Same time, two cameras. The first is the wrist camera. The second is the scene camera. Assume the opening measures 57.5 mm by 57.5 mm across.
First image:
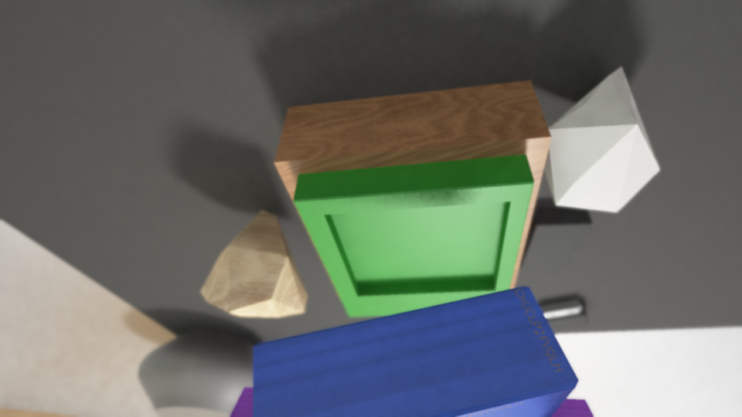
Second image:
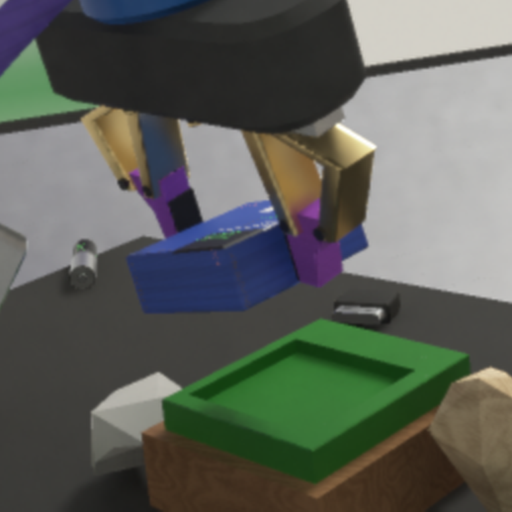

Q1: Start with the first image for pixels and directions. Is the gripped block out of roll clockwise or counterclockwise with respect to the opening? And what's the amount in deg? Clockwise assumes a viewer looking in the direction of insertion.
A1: 5 degrees clockwise

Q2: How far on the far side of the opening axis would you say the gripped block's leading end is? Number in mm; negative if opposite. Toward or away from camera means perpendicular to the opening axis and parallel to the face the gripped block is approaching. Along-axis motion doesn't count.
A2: -22.2

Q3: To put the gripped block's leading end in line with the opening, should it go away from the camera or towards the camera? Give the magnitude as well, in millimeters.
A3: 22.2 mm away

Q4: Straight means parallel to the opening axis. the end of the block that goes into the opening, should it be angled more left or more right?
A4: right

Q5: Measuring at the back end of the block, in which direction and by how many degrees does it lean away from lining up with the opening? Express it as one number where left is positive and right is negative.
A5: -13°

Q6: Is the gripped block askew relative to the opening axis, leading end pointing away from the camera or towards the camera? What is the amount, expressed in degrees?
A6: 4 degrees away
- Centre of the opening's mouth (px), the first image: (420, 257)
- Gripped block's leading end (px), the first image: (397, 366)
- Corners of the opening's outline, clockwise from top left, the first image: (324, 214), (510, 201), (495, 290), (357, 296)
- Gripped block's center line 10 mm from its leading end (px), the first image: (407, 407)
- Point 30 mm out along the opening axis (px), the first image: (424, 338)
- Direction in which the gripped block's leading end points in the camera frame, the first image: [-0.20, -0.72, 0.67]
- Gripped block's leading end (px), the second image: (255, 281)
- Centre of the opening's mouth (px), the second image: (301, 382)
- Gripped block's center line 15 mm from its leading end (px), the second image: (241, 238)
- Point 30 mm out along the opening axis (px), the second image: (292, 301)
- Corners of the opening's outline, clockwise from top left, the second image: (187, 394), (295, 338), (416, 370), (308, 434)
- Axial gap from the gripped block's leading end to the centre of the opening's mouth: 45.6 mm
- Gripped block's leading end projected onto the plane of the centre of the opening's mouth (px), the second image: (270, 410)
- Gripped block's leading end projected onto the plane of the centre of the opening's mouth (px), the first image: (397, 221)

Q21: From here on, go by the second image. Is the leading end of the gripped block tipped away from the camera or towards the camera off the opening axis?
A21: Towards

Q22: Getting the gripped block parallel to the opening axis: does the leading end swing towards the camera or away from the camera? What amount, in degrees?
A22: 8 degrees away

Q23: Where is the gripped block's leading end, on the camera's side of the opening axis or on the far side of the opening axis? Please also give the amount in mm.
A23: 20.3 mm to the camera's side

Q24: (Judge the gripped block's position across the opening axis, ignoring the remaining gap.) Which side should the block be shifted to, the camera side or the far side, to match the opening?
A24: The far side, 20.3 mm.
